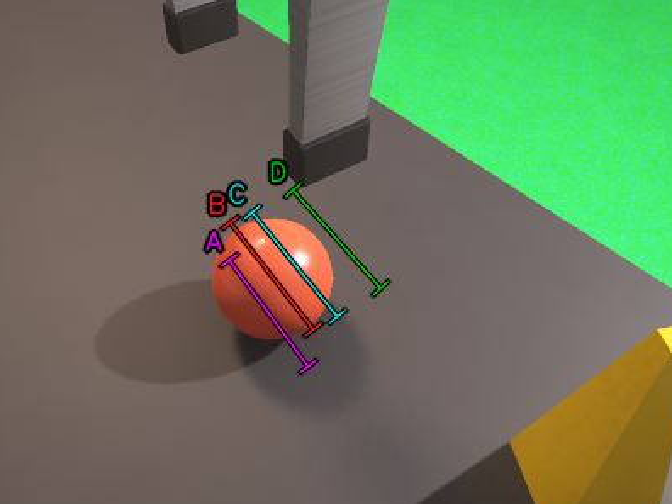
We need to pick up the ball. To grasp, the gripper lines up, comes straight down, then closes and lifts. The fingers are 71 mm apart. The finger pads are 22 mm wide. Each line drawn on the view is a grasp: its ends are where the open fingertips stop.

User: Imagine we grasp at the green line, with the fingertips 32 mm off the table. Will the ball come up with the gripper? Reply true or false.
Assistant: false
